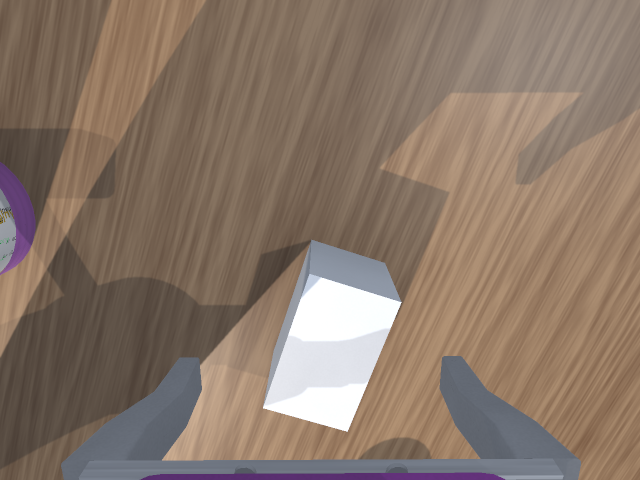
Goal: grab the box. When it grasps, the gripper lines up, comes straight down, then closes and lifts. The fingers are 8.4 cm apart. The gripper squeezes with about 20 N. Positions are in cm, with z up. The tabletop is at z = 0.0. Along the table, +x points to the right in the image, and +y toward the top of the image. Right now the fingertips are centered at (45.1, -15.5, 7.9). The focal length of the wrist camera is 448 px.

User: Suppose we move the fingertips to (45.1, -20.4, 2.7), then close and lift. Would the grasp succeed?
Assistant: No
